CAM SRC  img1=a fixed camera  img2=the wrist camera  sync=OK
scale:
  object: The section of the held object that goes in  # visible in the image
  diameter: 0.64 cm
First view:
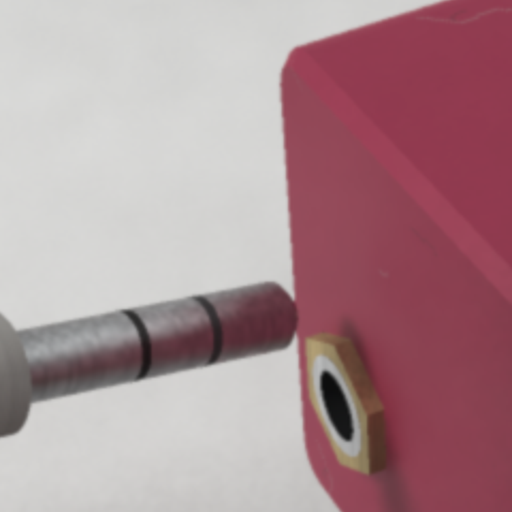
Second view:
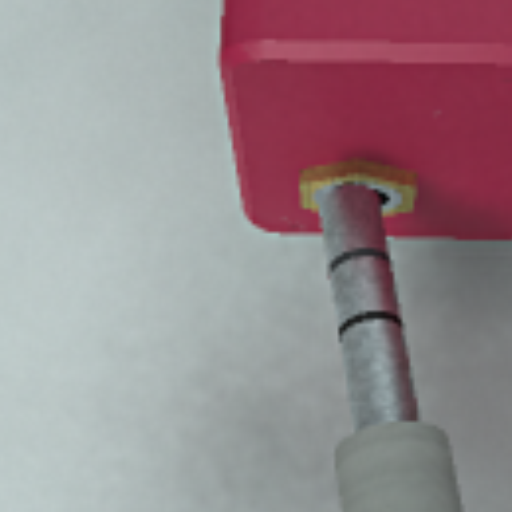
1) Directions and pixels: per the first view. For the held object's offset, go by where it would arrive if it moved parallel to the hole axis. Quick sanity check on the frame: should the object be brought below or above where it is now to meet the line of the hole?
Below
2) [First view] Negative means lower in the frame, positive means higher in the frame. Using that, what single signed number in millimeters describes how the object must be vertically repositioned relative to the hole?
-10 mm
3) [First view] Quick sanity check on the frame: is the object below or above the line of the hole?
Above
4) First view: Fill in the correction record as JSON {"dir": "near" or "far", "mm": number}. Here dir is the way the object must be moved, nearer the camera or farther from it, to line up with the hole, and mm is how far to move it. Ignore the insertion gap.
{"dir": "far", "mm": 7}
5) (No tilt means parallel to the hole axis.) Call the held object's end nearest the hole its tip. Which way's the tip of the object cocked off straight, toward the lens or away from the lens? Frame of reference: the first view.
Away
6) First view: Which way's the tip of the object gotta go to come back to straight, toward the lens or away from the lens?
Toward
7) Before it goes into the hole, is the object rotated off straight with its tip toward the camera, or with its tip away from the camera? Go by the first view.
It's rotated with its tip away from the camera.
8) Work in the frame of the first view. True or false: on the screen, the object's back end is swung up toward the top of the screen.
True
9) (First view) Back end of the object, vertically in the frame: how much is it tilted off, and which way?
5.4°, up
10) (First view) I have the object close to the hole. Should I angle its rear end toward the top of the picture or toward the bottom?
Bottom
